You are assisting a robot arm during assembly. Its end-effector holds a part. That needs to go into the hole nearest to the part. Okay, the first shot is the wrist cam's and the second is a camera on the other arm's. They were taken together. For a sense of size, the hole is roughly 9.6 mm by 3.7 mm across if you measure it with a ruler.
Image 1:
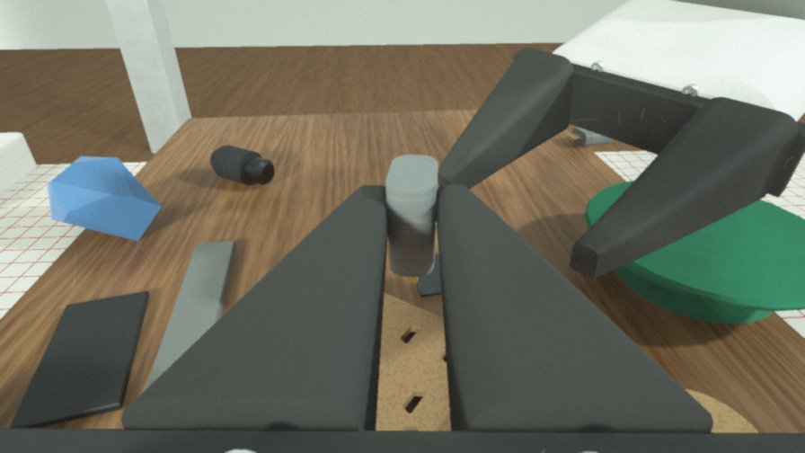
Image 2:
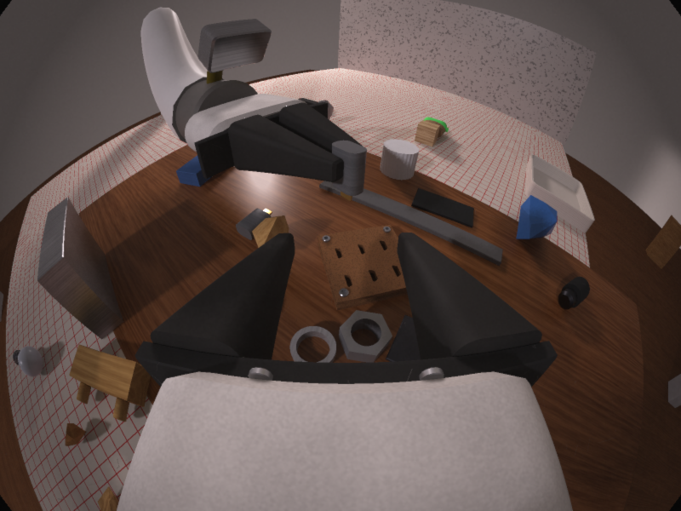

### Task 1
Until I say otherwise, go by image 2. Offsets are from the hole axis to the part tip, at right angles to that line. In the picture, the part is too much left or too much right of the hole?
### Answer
Too much right

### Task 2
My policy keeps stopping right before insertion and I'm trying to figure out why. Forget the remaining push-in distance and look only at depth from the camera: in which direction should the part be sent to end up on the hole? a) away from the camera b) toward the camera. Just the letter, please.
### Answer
a

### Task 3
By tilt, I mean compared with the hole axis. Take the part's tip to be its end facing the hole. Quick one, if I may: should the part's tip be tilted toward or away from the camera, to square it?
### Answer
Away

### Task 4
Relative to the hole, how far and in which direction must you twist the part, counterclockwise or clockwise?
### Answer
Twist it 26° clockwise.

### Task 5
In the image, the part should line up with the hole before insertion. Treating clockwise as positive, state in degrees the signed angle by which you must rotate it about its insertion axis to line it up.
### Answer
+26°

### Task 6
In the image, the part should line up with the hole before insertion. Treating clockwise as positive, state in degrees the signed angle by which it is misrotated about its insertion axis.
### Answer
-26°
